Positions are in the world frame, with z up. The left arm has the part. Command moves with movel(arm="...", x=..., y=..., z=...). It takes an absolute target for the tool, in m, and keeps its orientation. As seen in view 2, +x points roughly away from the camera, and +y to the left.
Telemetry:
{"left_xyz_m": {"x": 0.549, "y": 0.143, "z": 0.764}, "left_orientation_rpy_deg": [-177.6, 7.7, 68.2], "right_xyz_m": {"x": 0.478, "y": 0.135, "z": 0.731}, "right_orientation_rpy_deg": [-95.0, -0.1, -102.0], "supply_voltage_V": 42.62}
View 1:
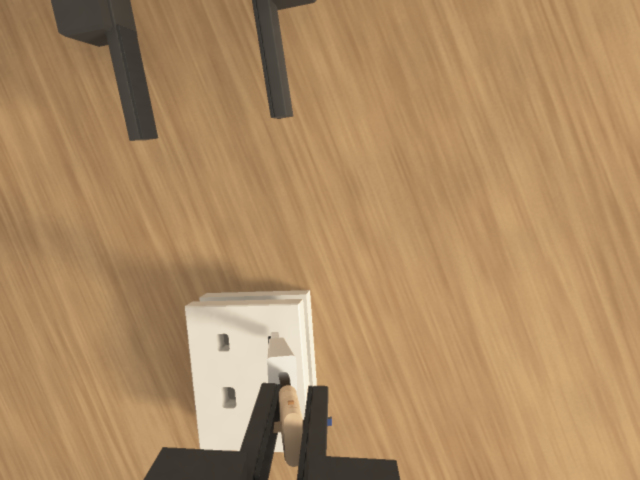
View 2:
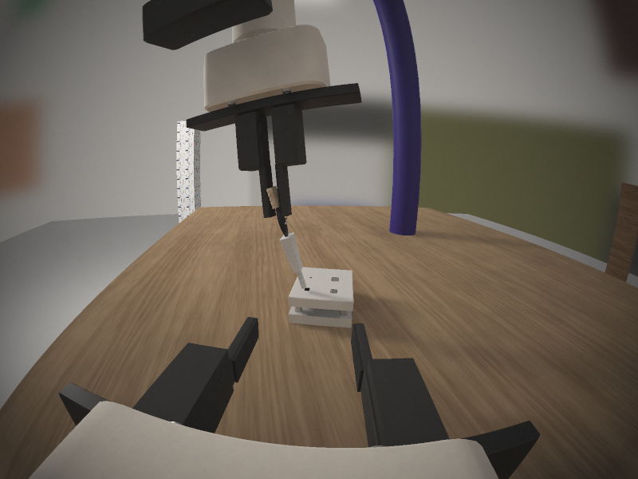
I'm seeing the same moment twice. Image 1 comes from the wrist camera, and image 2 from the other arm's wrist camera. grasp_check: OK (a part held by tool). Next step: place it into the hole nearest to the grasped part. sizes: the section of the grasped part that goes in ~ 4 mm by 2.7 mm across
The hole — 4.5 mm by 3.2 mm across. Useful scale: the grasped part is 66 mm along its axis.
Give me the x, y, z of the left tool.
{"x": 0.549, "y": 0.143, "z": 0.764}
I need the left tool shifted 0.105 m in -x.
movel(arm="left", x=0.444, y=0.143, z=0.764)
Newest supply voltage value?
42.62 V
